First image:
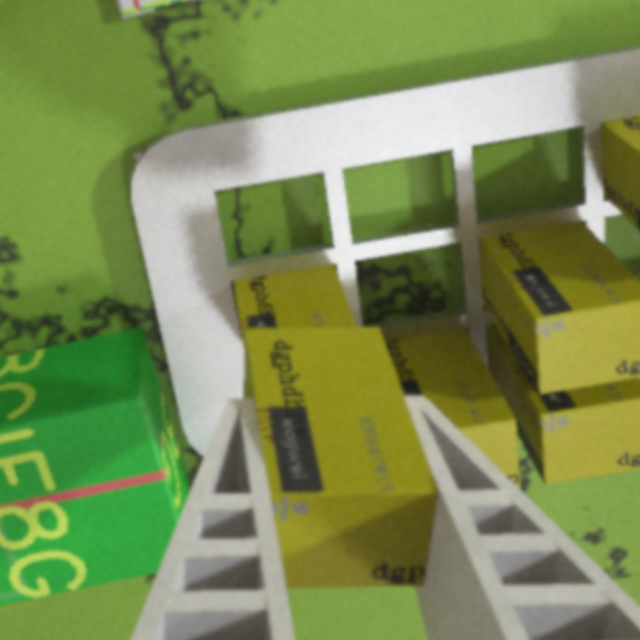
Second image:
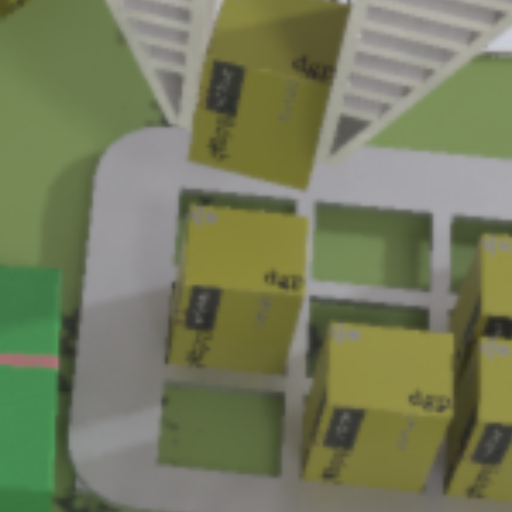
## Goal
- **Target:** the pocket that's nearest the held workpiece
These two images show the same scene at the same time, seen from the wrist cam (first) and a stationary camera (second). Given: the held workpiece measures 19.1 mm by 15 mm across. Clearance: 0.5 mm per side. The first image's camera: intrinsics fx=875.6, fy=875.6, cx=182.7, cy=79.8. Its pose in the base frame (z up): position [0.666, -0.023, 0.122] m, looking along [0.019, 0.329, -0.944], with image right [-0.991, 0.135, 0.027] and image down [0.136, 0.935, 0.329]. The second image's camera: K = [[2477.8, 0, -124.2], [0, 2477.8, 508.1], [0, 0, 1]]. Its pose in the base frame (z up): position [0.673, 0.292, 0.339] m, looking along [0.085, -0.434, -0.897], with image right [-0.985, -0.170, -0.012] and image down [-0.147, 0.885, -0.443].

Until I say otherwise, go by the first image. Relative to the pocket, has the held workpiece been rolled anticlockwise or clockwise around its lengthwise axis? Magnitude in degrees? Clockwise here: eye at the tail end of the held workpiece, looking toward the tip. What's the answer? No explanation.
Clockwise, 11°

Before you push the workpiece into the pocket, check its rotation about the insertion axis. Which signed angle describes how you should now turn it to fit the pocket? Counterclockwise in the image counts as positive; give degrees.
+11°

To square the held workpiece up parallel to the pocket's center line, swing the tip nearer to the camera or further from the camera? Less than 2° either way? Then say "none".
Further

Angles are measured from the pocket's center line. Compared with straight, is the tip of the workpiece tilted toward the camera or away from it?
The tip is tilted 3° toward the camera.

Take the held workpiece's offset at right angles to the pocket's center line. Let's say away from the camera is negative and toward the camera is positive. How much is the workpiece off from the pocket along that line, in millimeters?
-5.3 mm

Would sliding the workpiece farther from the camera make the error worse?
Yes
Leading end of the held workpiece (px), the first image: [308, 369]
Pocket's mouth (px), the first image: [275, 220]
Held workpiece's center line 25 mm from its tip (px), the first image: [342, 511]
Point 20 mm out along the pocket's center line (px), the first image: [290, 279]
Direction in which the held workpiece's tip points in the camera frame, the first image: [-0.03, -0.37, 0.93]
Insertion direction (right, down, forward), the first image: [-0.03, -0.33, 0.94]
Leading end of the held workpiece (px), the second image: [258, 138]
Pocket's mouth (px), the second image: [235, 232]
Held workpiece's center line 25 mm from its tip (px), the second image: [277, 47]
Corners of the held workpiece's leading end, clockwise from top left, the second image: [211, 84], [329, 114], [306, 192], [187, 162]
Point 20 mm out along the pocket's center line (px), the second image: [250, 166]
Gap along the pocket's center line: 35.6 mm
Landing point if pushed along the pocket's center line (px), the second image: [231, 258]
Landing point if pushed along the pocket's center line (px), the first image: [277, 245]

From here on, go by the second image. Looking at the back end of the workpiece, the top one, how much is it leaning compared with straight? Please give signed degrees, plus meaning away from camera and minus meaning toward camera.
-3°
